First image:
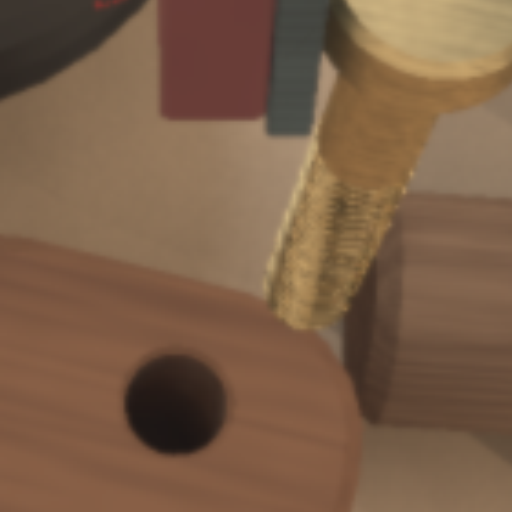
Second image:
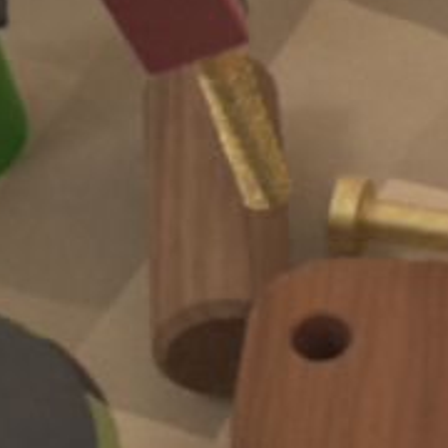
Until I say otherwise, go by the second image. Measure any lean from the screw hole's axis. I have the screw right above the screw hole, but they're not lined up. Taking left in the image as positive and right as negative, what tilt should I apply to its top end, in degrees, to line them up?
-9°

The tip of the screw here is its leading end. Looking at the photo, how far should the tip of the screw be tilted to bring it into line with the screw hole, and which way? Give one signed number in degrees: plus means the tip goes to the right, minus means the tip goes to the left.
-9°

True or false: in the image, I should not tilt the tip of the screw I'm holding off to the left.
False

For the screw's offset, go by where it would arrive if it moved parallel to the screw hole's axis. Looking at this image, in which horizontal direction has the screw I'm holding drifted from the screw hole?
To the left.

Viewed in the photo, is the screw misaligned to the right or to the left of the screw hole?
Left

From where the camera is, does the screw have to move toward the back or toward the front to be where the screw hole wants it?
front
